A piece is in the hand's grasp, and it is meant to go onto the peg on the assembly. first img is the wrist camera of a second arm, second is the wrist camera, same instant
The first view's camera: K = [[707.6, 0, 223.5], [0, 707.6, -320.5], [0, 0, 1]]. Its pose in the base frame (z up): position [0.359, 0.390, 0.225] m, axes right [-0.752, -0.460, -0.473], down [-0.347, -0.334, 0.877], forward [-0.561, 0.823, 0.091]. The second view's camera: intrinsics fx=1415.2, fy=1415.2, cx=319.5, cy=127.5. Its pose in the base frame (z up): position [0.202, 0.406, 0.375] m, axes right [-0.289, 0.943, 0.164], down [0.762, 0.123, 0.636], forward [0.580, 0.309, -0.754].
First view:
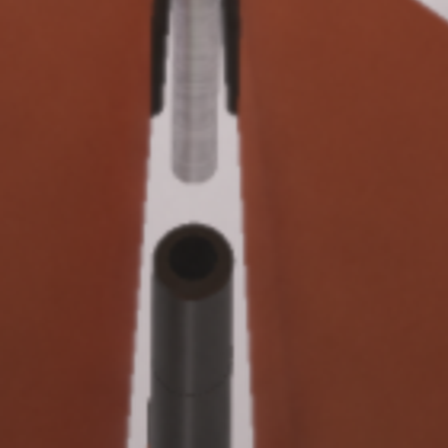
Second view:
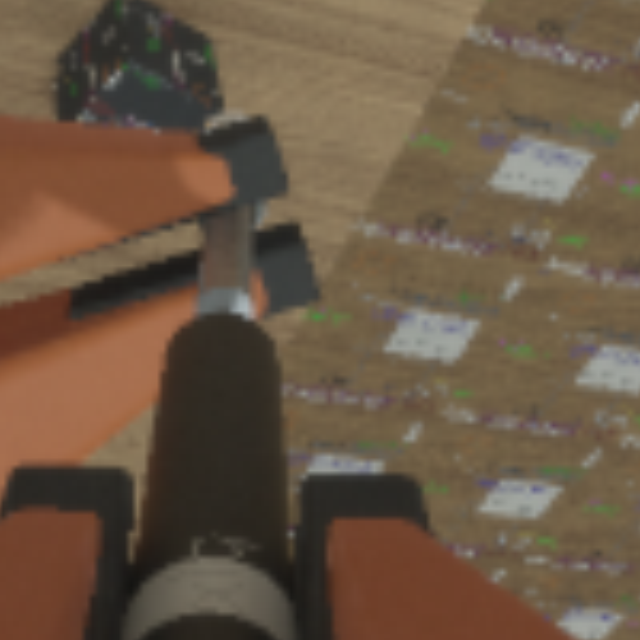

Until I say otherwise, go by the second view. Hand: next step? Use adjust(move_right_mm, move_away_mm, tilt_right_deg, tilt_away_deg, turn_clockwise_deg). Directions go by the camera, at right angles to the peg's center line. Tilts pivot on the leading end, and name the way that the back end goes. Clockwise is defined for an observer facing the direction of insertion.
adjust(0.0, 0.0, 0, 0, 0)
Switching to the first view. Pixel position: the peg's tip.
(194, 165)
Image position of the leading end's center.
(193, 257)
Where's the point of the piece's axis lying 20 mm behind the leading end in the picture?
(191, 402)
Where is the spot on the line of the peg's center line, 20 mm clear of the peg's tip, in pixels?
(192, 315)
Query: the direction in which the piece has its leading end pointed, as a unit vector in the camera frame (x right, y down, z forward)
[0.02, -0.99, -0.12]
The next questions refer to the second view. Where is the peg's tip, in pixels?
(223, 313)
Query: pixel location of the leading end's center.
(221, 364)
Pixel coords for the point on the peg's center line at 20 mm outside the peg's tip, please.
(220, 403)
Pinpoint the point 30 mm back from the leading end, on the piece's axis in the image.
(213, 547)
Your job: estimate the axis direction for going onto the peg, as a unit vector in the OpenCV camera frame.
[-0.05, -0.23, 0.97]
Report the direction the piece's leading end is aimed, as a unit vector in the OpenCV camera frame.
[-0.05, -0.23, 0.97]
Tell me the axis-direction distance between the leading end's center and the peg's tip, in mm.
12.1 mm
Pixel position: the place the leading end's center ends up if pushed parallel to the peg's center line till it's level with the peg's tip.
(223, 313)
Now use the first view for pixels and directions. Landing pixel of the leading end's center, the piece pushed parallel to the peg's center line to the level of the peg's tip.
(194, 165)
